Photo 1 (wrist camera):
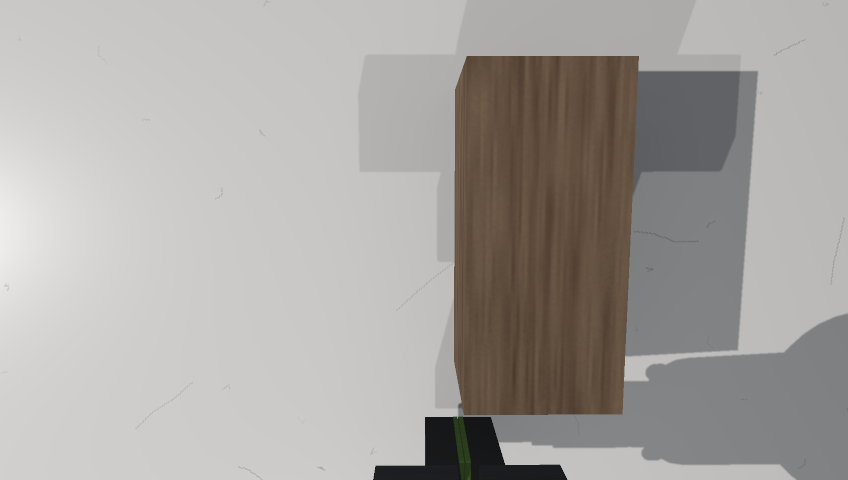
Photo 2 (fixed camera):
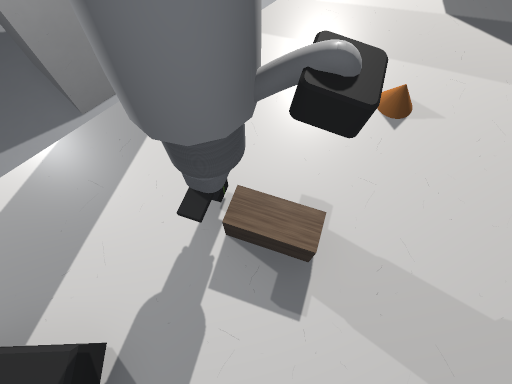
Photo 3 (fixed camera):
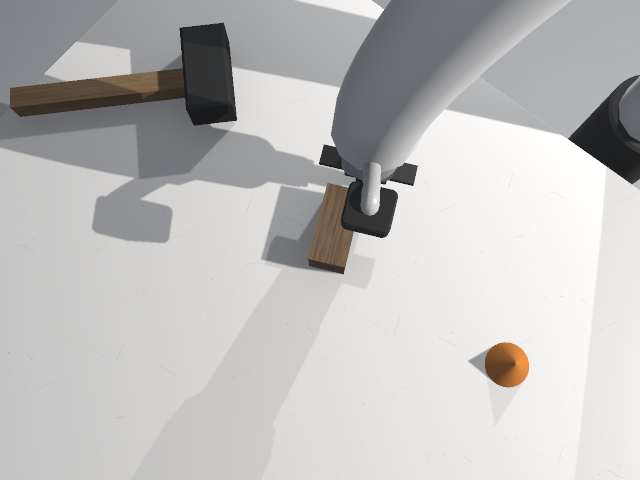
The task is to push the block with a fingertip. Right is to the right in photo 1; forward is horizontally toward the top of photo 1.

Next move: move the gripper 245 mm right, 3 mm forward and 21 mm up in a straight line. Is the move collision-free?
Yes
